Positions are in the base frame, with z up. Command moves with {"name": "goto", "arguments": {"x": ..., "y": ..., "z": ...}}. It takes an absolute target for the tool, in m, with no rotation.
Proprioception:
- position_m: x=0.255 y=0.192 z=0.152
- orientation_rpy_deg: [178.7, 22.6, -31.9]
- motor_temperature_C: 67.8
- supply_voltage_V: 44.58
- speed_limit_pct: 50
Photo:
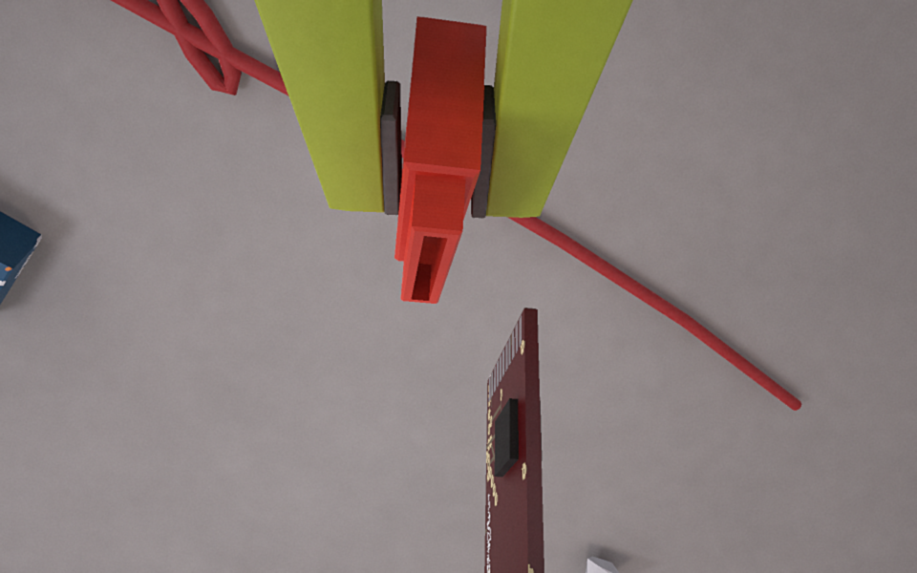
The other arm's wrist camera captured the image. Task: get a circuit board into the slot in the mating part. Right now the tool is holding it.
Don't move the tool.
{"name": "goto", "arguments": {"x": 0.255, "y": 0.192, "z": 0.152}}
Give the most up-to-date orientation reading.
[178.7, 22.6, -31.9]
